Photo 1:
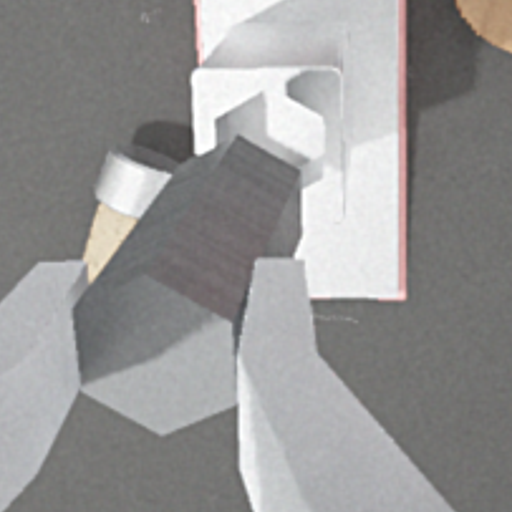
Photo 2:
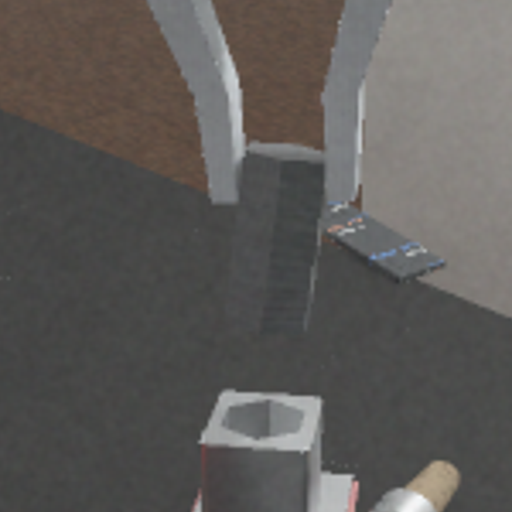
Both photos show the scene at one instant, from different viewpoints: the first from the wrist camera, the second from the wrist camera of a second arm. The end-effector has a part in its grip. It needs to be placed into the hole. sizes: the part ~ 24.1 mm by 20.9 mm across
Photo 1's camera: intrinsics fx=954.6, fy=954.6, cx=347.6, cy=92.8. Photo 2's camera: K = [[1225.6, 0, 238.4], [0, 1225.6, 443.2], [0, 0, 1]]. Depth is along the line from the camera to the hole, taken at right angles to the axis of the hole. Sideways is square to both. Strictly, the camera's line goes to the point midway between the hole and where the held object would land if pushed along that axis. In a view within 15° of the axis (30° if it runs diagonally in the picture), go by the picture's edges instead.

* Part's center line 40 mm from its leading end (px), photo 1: (164, 338)
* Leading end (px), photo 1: (241, 199)
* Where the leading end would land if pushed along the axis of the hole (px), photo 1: (263, 145)
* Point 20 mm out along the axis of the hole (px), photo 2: (263, 352)
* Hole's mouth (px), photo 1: (269, 148)
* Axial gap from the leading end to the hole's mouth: 29.4 mm
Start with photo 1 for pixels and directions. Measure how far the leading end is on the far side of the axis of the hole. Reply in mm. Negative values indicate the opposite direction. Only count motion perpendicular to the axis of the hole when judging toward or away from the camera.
-0.2
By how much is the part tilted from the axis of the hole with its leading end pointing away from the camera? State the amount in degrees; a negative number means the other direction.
-7
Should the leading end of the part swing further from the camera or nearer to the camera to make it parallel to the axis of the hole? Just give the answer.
Further
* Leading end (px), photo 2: (267, 320)
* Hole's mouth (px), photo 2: (263, 418)
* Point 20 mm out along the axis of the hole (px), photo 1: (256, 184)
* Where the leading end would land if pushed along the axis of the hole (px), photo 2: (267, 420)
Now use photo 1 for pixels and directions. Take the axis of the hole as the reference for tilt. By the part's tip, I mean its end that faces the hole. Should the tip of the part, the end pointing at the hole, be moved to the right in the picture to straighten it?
No
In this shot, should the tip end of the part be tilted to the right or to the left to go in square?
It should be tilted to the left.
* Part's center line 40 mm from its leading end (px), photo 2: (287, 168)
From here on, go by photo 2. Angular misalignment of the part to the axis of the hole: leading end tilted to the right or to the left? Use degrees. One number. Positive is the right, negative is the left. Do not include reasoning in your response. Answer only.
-7
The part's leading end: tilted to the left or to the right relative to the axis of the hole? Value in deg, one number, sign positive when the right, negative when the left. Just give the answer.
-7
